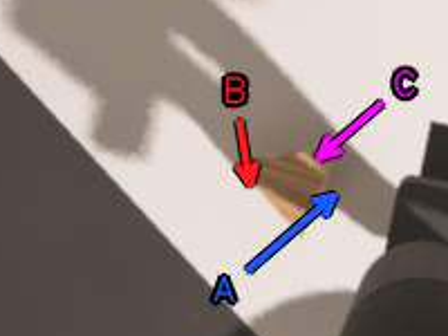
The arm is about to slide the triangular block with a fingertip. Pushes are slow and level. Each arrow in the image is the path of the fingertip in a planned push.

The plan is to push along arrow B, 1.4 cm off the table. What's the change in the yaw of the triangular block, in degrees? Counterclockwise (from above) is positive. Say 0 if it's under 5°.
46
